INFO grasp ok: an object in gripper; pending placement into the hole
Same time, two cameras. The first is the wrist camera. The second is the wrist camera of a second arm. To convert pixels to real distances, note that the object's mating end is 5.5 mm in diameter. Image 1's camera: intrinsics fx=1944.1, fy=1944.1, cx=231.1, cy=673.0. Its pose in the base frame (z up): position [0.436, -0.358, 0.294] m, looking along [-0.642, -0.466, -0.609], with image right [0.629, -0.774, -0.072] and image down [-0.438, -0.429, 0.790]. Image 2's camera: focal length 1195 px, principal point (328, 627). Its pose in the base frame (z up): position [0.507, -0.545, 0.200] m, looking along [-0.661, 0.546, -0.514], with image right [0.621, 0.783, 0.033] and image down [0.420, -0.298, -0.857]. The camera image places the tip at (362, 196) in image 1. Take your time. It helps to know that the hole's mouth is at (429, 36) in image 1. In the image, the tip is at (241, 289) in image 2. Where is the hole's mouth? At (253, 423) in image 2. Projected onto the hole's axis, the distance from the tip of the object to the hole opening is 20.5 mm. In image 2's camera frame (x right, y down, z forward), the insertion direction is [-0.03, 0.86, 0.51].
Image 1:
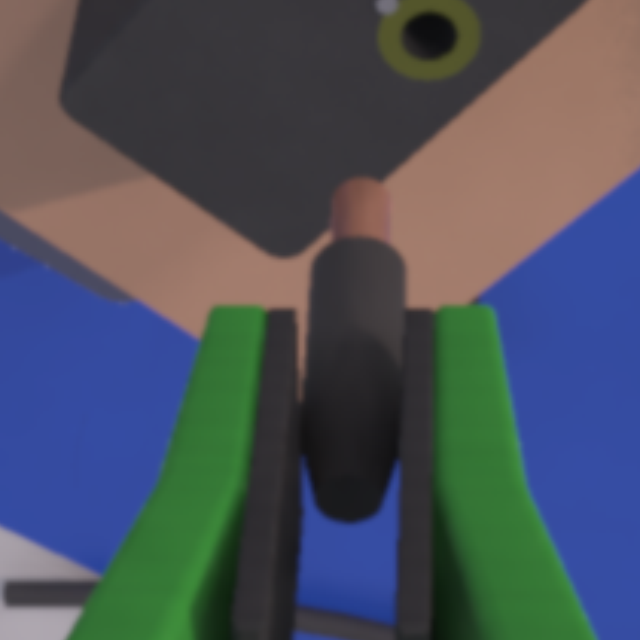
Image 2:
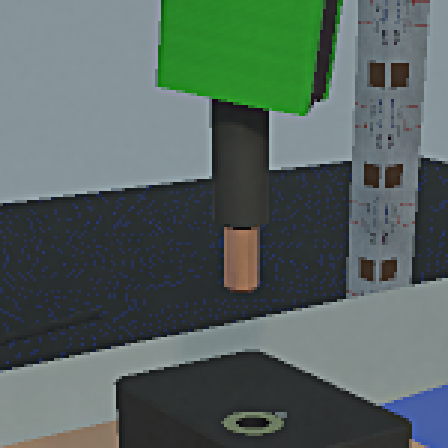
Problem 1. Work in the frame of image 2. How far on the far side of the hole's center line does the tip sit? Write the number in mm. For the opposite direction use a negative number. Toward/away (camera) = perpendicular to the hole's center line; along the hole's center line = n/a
+7
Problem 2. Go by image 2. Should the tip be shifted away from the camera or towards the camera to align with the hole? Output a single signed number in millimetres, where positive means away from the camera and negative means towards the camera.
-7
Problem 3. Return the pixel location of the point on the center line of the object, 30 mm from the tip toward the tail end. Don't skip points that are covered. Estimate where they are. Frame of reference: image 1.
(351, 423)
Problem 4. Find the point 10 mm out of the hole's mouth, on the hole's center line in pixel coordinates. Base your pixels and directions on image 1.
(428, 97)
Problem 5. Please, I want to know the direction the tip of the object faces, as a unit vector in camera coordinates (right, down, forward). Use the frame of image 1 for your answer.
[0.07, -0.79, 0.61]
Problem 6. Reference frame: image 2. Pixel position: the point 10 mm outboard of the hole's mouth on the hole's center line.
(253, 365)
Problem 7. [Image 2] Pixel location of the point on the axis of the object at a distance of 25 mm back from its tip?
(240, 126)
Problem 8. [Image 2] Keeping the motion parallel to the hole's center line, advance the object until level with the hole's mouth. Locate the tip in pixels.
(241, 408)
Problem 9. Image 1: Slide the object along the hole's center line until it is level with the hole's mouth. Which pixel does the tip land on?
(368, 65)
